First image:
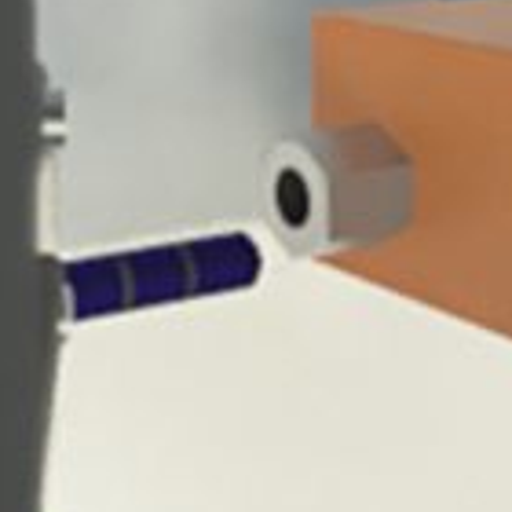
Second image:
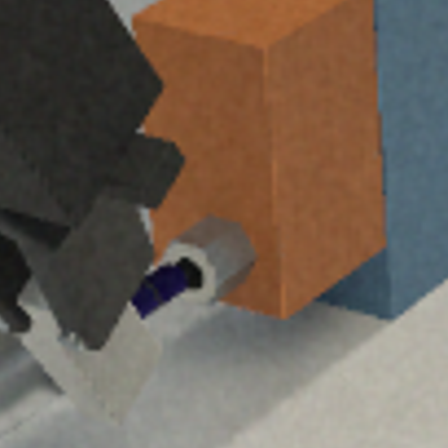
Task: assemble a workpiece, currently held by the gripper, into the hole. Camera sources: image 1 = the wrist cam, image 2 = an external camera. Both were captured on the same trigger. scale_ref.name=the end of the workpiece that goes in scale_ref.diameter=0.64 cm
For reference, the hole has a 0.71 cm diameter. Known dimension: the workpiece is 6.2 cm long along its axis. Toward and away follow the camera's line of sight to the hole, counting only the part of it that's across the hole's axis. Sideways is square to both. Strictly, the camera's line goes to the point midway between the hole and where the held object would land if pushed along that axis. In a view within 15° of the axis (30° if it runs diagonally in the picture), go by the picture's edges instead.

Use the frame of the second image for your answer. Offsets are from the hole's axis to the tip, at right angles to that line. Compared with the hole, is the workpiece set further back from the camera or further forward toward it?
Further forward

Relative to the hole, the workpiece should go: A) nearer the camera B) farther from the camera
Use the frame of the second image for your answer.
B
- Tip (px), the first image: (250,258)
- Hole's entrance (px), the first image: (292,197)
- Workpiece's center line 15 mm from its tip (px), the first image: (130,280)
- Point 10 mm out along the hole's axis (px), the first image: (218,210)
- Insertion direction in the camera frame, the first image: [0.85, -0.09, 0.52]
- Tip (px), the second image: (176,276)
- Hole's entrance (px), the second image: (189,274)
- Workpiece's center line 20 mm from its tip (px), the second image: (109,321)
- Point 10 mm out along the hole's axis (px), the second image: (157,296)
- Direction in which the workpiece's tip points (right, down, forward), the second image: [0.45, -0.42, 0.79]
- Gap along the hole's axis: 0.009 m
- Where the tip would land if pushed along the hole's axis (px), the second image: (205,256)
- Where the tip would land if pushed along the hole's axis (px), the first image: (319,245)
